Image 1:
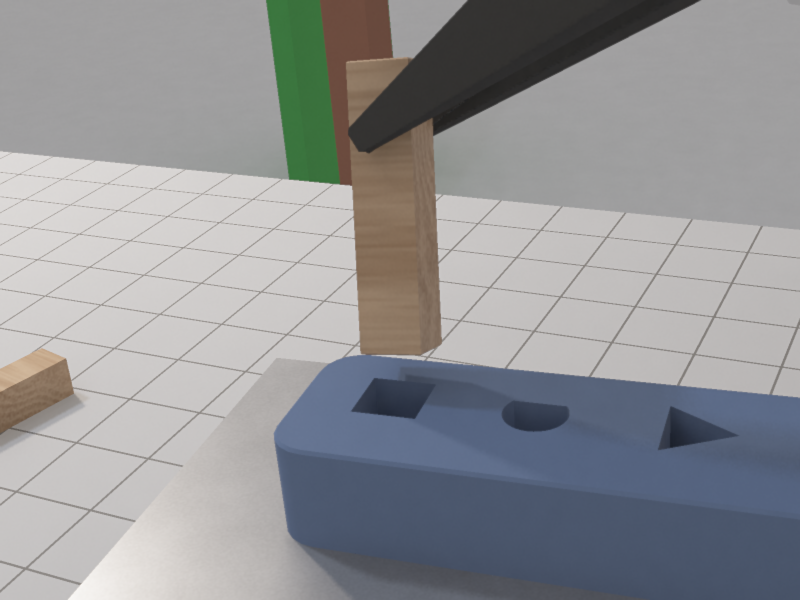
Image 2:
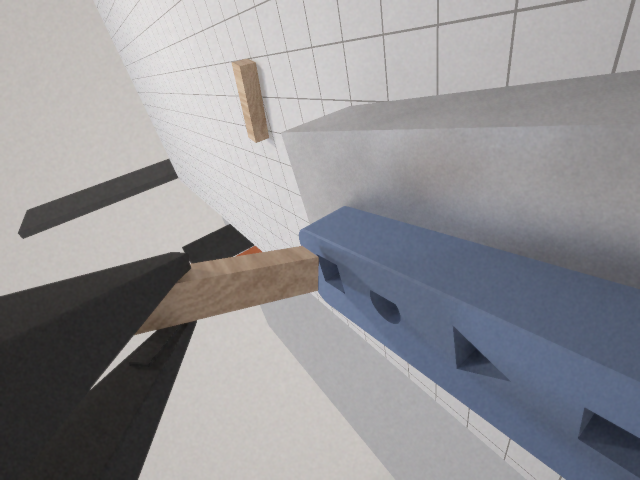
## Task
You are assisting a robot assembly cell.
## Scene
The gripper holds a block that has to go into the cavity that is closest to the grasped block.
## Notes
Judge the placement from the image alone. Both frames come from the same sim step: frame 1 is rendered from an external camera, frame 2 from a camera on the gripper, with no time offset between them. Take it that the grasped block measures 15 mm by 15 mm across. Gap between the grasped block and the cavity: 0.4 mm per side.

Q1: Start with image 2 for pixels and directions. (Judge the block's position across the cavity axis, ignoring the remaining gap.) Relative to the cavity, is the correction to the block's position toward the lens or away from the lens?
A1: Away from the lens
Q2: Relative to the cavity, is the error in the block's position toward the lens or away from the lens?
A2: Toward the lens
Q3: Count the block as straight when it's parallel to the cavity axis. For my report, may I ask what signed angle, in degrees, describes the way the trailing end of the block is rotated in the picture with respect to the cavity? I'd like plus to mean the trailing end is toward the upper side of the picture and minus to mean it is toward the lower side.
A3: +18.1°
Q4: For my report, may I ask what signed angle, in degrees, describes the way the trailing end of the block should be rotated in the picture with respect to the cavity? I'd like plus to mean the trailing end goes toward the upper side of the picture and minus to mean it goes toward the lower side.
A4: -18.1°
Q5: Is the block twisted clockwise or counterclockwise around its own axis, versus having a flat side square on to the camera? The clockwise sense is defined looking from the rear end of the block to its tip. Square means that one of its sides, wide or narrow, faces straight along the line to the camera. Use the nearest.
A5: clockwise
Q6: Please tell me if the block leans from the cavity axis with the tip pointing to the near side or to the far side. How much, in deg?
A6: 7.4 deg to the far side
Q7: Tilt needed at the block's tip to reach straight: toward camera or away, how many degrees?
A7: Toward, 7.4°
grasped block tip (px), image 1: [401, 350]
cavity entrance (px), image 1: [393, 397]
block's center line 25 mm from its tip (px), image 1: [396, 244]
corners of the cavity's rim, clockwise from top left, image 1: [374, 377], [436, 384], [414, 419], [350, 411]
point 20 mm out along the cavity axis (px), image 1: [386, 321]
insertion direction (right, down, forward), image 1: [0.08, 0.90, 0.43]
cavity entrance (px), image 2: [330, 273]
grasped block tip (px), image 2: [310, 267]
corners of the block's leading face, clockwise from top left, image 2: [302, 245], [319, 256], [318, 290], [302, 276]
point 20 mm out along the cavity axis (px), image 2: [293, 297]
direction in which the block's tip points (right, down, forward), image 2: [0.88, -0.14, 0.46]
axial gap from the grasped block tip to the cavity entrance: 8.1 mm
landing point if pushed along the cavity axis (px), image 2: [325, 258]
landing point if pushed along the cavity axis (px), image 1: [404, 379]
